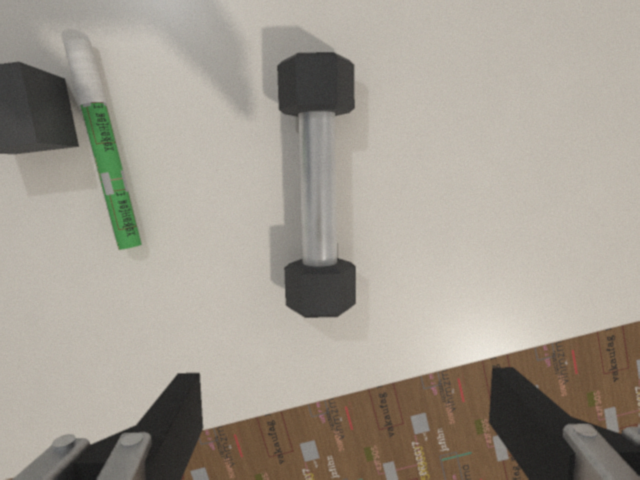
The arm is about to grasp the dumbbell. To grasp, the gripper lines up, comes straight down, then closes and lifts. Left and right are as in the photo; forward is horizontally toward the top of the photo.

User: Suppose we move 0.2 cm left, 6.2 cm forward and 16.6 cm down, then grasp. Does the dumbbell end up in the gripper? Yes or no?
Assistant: Yes

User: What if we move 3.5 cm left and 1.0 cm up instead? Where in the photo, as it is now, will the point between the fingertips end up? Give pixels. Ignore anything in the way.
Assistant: (229, 417)

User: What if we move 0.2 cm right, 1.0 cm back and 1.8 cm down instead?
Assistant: (348, 398)

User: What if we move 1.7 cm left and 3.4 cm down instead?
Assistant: (297, 353)

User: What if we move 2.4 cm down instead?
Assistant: (341, 364)

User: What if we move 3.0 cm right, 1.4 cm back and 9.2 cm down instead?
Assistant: (387, 332)

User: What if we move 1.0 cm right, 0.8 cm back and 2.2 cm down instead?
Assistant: (368, 386)

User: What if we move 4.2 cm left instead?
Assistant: (212, 399)

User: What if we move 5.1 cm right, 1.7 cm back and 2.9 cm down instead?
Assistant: (469, 396)
